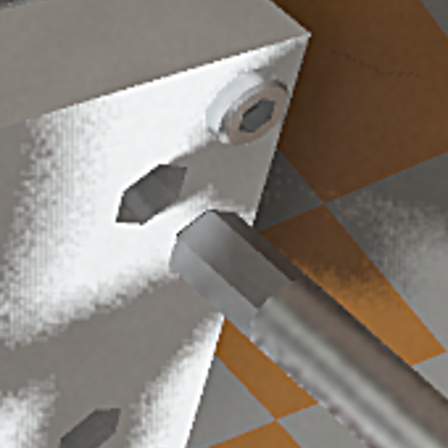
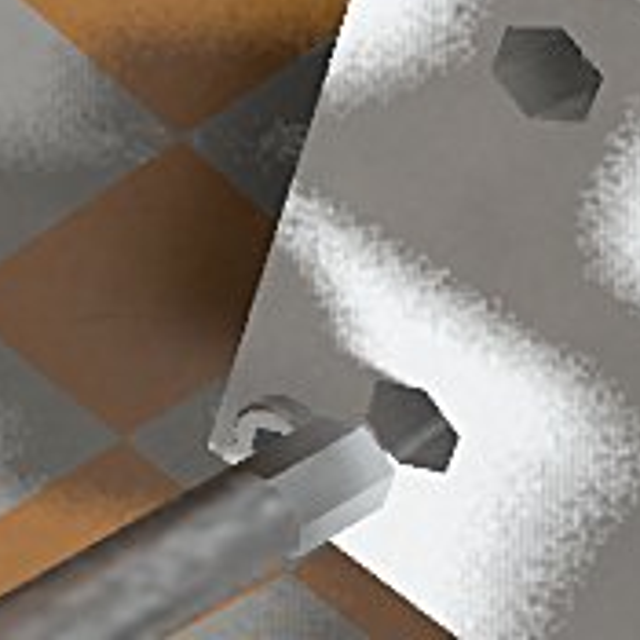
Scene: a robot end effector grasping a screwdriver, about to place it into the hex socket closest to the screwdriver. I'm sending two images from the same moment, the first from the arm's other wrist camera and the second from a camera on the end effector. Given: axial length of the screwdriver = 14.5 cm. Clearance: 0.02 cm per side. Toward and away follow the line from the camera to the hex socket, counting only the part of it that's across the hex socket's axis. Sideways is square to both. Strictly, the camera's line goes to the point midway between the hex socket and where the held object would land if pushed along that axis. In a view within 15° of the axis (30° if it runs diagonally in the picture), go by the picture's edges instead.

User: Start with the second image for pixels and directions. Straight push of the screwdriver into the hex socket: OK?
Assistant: Yes. It's lined up and straight, so guide it straight in.
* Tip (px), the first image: (199, 235)
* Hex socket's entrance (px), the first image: (151, 194)
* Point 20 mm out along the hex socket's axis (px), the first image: (318, 344)
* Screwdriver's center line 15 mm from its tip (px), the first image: (325, 349)
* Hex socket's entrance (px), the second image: (411, 426)
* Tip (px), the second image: (355, 458)
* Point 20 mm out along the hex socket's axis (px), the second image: (210, 542)
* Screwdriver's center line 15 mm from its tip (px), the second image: (201, 547)
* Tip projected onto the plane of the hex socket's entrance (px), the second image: (410, 426)
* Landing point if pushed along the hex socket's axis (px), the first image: (152, 193)
